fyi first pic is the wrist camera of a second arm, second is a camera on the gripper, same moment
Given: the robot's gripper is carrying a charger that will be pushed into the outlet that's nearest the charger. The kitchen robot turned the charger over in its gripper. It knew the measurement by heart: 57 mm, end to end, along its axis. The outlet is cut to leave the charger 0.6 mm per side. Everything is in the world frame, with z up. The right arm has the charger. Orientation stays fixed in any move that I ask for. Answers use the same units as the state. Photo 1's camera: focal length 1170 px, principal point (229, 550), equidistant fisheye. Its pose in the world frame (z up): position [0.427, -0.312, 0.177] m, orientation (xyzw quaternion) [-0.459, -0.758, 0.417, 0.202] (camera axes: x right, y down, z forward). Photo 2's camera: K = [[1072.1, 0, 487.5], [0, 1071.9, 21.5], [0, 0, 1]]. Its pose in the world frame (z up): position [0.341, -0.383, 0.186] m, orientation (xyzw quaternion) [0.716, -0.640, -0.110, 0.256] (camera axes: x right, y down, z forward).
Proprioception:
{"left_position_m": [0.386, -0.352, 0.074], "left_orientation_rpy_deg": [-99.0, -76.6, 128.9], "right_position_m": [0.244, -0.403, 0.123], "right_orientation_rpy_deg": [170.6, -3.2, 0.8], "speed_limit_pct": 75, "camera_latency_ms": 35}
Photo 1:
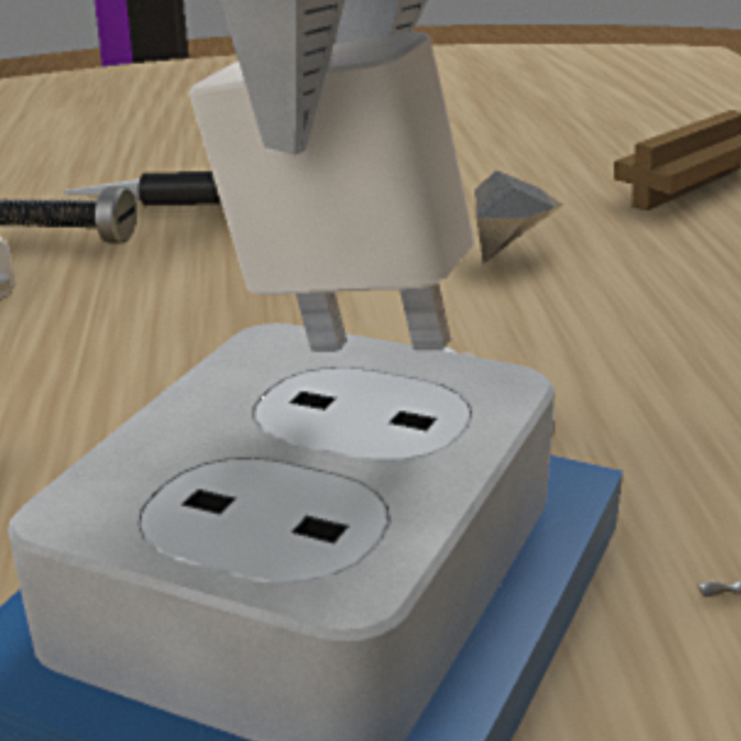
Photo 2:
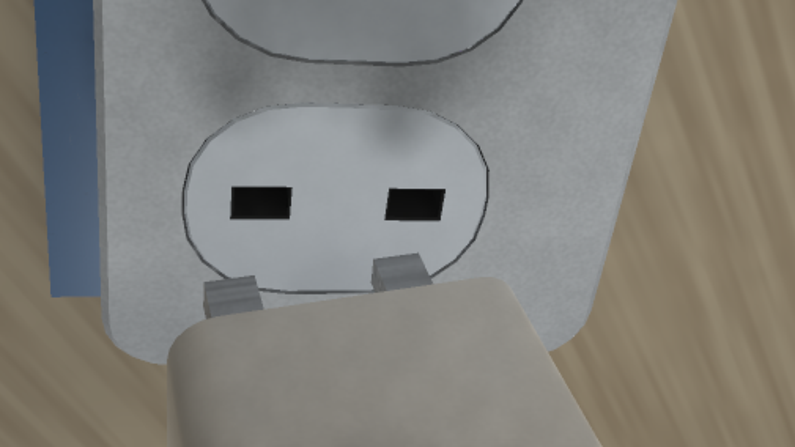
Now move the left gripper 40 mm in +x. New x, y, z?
[0.426, -0.352, 0.074]
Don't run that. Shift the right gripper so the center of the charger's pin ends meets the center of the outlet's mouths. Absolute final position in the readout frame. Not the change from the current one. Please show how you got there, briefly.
Now at [0.244, -0.403, 0.123]
Move by [0.000, -0.004, -0.015]
x: 0.244 + 0.000 = 0.244
y: -0.403 - 0.004 = -0.407
z: 0.123 - 0.015 = 0.108
Answer: [0.244, -0.407, 0.108]
